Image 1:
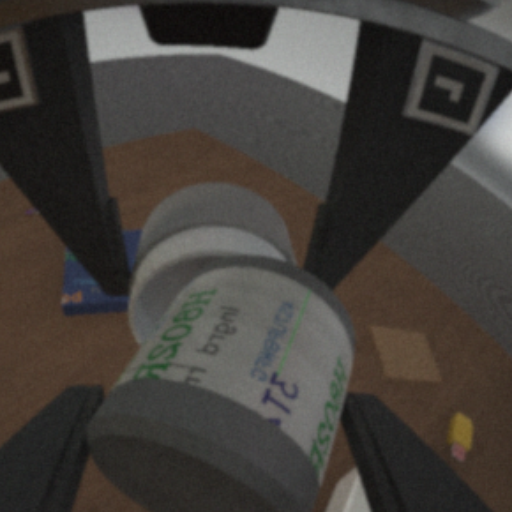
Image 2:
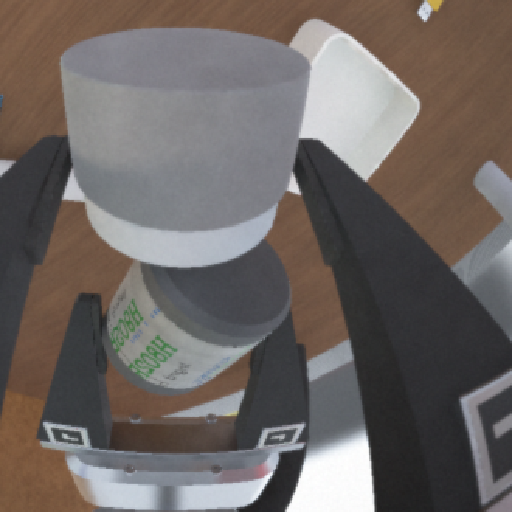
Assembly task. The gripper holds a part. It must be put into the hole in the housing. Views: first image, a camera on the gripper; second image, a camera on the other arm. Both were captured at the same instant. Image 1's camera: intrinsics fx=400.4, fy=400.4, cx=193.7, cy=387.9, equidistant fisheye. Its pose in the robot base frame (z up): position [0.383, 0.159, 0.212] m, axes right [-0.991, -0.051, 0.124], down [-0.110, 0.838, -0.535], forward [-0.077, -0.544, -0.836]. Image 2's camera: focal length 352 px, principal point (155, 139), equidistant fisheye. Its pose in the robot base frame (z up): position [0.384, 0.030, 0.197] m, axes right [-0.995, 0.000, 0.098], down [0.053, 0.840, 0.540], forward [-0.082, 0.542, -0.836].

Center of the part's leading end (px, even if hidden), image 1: (267, 327)
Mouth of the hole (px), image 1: (214, 323)
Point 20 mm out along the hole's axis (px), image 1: (214, 383)
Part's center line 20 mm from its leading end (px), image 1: (237, 393)
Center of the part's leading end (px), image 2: (228, 261)
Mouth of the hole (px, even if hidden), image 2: (181, 197)
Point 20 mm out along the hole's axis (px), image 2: (178, 253)
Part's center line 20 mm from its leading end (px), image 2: (193, 303)
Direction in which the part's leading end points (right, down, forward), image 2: [0.36, -0.81, -0.47]
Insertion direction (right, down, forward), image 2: [-0.01, -0.88, -0.47]
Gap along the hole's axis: 11.8 mm
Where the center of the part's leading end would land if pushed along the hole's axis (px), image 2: (234, 225)
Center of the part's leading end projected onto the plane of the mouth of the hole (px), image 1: (263, 294)
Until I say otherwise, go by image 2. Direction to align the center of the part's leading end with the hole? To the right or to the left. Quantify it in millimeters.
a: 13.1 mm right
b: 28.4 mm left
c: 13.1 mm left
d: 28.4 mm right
c
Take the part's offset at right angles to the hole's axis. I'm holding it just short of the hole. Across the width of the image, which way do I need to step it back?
To the left.
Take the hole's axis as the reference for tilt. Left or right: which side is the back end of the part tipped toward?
Left
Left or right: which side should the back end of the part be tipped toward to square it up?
Right
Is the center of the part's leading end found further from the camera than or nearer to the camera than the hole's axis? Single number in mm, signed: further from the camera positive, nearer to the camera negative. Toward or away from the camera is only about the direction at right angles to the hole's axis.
-8.6
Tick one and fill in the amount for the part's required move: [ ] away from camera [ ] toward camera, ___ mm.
Away from camera, 8.6 mm
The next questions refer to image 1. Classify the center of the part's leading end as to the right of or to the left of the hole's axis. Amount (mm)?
Right, 12.9 mm
